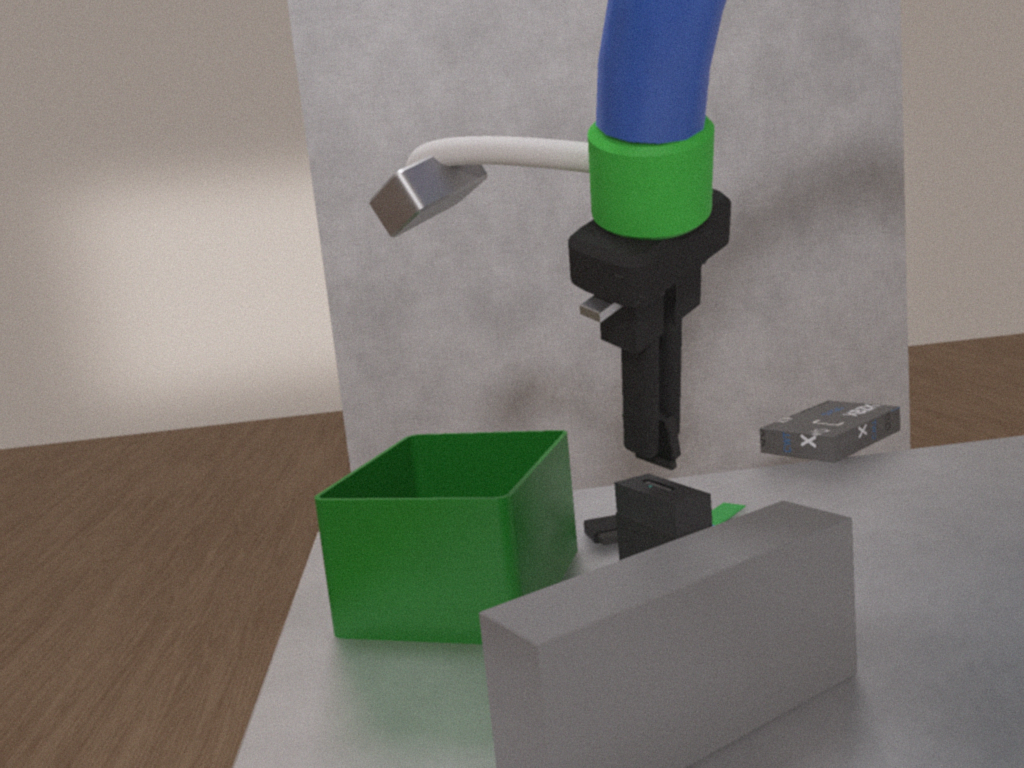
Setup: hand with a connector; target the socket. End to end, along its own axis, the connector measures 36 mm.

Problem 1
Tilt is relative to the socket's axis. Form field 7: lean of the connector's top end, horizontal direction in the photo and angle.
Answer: Left, 4°
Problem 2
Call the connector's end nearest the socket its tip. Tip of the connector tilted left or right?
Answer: Right
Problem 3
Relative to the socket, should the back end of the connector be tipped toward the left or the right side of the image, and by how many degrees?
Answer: Toward the right side, 4 degrees
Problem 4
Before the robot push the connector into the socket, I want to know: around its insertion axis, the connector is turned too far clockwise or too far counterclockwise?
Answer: Too far counterclockwise
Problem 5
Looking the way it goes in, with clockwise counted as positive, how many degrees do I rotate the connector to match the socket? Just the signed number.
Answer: +14
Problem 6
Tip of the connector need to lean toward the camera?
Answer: Yes
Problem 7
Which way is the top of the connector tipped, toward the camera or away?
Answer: toward
